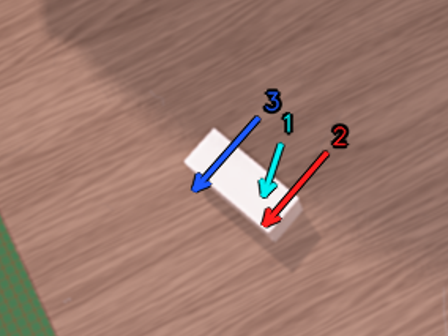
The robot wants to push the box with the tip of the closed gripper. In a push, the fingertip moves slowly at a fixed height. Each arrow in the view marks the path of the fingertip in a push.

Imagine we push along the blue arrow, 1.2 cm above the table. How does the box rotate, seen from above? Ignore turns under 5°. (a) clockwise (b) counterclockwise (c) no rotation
b
